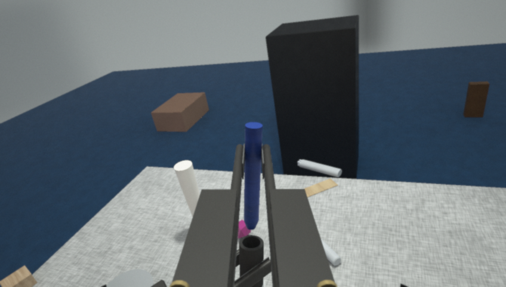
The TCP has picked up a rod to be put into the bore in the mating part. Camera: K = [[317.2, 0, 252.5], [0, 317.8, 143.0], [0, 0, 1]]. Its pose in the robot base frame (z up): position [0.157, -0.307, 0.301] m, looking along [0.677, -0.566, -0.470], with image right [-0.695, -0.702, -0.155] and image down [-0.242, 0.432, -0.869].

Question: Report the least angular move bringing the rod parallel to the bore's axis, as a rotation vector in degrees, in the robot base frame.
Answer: [2, 5, 1]
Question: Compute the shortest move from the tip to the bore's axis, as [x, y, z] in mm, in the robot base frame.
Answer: [-4.1, 3.6, 0.8]
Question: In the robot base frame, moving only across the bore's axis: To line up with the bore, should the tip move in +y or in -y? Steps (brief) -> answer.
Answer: Move right ≈ 0.2 mm, along [-0.69, -0.71, -0.15]
Move away from the camera ≈ -5.4 mm, along [0.72, -0.67, -0.15]
y: 0.2 × -0.71 + -5.4 × -0.67 = 3.5 mm
So: +y
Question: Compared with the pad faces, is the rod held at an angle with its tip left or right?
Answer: Left
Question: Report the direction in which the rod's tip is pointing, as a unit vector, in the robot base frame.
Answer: [0.08, 0.17, -0.98]
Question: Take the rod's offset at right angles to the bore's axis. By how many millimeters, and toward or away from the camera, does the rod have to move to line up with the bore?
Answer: 5.4 mm toward the camera.
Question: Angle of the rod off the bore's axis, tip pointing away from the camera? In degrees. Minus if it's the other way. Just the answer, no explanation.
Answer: 5
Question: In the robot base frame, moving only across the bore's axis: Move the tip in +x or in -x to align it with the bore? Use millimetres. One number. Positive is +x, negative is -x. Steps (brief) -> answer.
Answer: Move right ≈ 0.2 mm, along [-0.69, -0.71, -0.15]
Move away from the camera ≈ -5.4 mm, along [0.72, -0.67, -0.15]
x: 0.2 × -0.69 + -5.4 × 0.72 = -4.0 mm
So: -4.0
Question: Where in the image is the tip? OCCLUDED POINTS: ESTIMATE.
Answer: (251, 227)
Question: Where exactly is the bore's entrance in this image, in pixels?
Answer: (251, 242)
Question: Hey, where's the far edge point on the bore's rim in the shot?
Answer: (251, 236)
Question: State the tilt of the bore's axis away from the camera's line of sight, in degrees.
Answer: 53
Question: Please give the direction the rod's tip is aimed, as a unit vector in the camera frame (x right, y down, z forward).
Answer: [-0.02, 0.91, 0.42]
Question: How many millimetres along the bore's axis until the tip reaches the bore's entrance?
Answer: 8.3 mm
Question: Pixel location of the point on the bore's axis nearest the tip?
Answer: (251, 231)
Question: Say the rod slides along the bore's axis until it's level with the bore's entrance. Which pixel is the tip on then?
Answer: (251, 237)
